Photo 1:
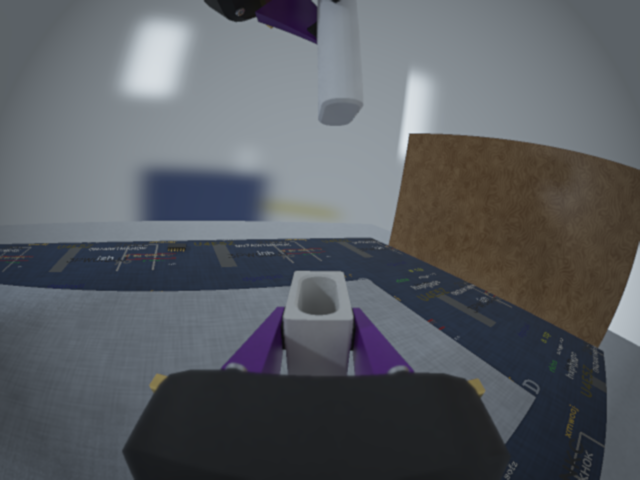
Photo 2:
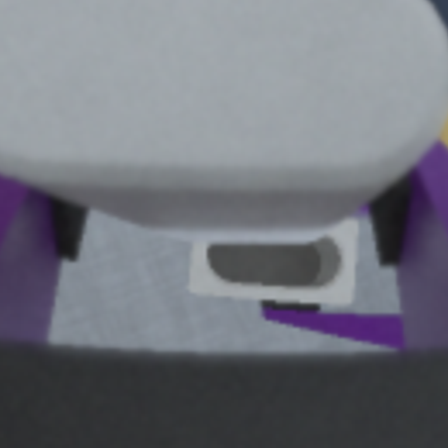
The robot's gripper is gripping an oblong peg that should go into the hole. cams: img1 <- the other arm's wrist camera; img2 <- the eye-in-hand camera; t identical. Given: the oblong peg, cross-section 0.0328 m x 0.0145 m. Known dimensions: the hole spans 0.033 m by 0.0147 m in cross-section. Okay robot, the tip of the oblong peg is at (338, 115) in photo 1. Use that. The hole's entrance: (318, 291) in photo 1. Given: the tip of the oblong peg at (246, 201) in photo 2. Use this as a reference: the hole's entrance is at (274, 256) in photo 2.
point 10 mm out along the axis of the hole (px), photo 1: (319, 266)
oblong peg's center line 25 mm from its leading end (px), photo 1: (337, 60)
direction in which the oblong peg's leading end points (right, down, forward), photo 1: [0.01, 0.98, 0.19]
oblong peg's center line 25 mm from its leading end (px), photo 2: (240, 187)
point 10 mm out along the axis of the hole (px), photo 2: (277, 255)
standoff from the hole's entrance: 66.1 mm
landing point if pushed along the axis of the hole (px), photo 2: (236, 227)
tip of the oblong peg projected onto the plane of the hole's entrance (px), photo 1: (334, 280)
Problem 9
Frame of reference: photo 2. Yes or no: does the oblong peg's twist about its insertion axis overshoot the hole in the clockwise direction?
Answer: No
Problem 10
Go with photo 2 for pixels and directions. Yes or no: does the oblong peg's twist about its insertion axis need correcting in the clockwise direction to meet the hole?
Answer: Yes
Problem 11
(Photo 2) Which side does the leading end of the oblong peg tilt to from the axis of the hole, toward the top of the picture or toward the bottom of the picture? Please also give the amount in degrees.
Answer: up, 1°
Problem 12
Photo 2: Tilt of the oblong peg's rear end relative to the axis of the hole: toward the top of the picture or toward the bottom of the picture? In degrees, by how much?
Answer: down, 1°
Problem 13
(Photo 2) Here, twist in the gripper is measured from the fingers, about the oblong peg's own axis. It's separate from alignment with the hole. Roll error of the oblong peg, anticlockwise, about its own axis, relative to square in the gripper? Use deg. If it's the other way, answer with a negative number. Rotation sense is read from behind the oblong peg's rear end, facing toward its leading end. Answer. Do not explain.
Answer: 0
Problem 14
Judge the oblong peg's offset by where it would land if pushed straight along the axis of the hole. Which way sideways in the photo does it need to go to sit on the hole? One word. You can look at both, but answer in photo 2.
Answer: right
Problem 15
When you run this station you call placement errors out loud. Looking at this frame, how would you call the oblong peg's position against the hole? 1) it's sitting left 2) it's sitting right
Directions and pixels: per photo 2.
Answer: 1
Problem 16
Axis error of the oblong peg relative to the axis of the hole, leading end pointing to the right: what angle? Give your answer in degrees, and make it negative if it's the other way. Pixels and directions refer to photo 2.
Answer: 4
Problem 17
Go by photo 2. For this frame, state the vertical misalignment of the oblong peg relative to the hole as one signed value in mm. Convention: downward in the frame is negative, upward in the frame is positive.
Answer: +7.4 mm
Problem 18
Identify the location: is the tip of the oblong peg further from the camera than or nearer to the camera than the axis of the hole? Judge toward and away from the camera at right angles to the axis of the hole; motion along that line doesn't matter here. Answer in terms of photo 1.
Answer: further
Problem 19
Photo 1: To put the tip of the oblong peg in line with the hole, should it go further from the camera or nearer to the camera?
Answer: nearer
